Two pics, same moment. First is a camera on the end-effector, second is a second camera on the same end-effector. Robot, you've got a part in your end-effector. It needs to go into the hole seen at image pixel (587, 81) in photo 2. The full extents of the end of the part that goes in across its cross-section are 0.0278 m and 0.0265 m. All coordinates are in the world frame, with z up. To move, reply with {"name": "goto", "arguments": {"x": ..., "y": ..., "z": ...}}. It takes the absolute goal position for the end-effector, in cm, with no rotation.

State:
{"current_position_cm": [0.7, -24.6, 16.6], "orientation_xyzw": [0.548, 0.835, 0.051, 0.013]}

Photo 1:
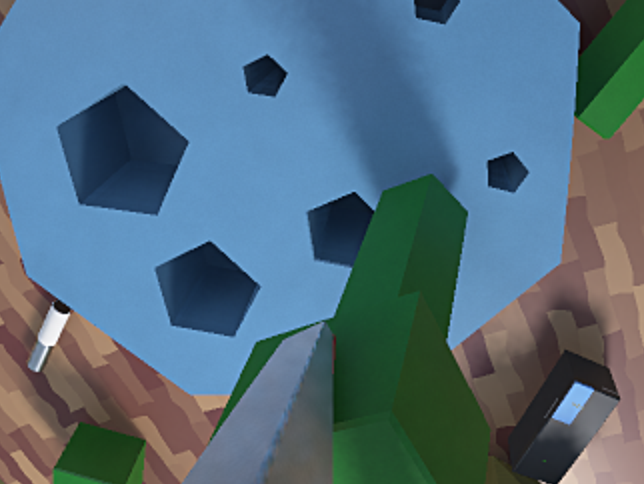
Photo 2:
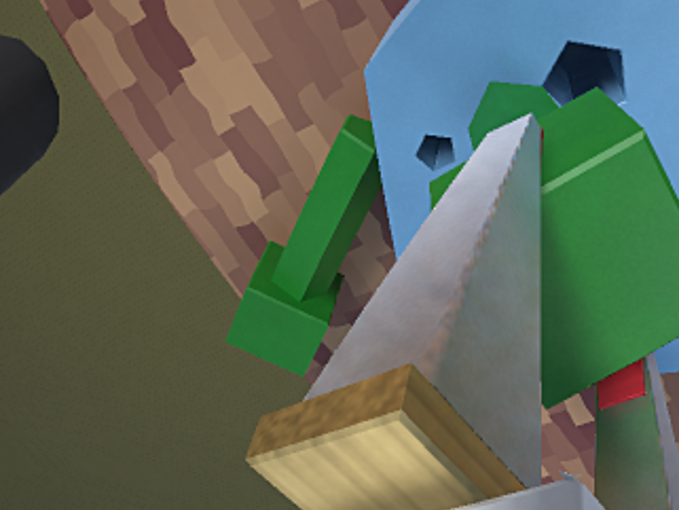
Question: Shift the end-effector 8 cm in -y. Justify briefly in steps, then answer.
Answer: Now at [0.7, -24.6, 16.6]
Move by [0.0, -8.0, 0.0]
x: 0.7 + 0.0 = 0.7
y: -24.6 - 8.0 = -32.6
z: 16.6 + 0.0 = 16.6
Answer: {"name": "goto", "arguments": {"x": 0.7, "y": -32.6, "z": 16.6}}
